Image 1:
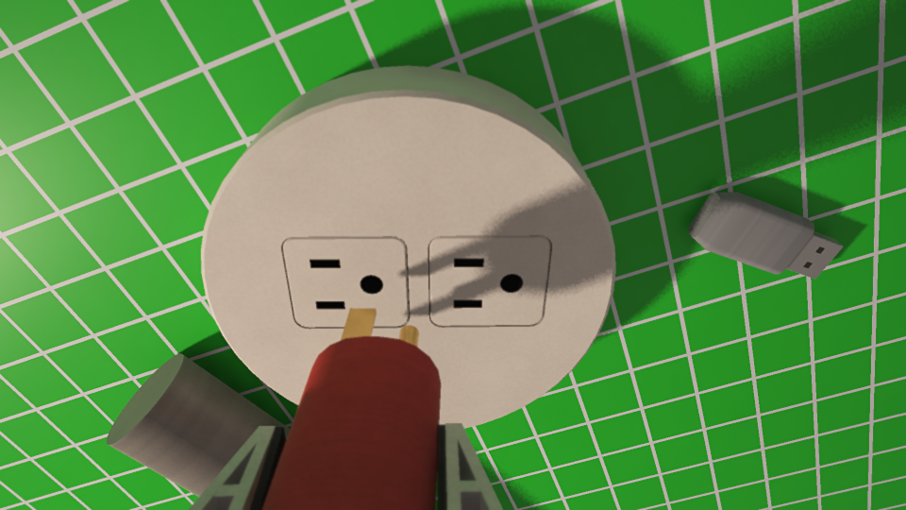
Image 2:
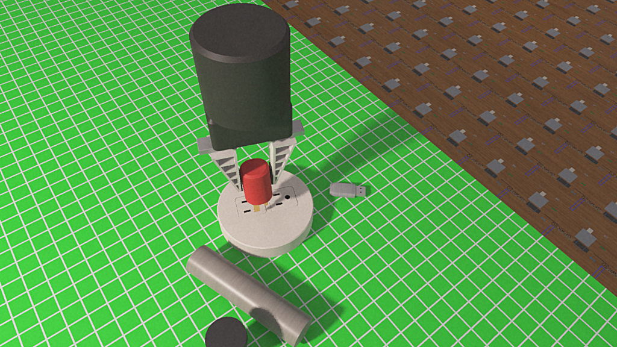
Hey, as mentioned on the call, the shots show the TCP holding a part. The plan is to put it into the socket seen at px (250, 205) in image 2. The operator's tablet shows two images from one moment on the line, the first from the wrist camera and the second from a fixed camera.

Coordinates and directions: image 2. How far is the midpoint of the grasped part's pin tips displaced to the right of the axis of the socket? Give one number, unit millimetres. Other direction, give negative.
+10.6

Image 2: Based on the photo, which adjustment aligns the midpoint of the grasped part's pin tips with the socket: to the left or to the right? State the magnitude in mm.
10.6 mm left

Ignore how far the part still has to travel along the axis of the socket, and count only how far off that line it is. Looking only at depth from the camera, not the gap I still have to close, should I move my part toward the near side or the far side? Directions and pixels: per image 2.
Toward the far side.

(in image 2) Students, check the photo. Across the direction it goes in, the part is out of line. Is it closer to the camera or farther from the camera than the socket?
Closer

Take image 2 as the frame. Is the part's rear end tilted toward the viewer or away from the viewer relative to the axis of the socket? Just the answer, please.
Away

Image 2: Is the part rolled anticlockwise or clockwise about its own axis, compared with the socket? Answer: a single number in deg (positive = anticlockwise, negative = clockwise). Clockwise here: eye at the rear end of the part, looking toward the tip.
0

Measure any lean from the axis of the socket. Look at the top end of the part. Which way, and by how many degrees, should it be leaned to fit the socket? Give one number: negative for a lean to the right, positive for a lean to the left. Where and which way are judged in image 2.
-3°

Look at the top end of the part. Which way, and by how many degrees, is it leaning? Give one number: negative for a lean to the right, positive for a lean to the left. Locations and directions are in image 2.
+3°
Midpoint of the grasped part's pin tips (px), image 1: [385, 331]
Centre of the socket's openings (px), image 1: [348, 284]
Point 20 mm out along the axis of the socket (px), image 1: [336, 336]
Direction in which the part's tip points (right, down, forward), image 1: [0.01, -0.48, 0.88]
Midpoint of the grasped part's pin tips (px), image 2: [260, 205]
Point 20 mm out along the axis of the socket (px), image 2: [249, 195]
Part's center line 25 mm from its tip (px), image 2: [258, 191]
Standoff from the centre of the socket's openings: 8.5 mm
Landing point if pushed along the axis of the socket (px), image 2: [261, 209]
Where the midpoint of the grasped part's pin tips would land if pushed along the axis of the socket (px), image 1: [388, 310]
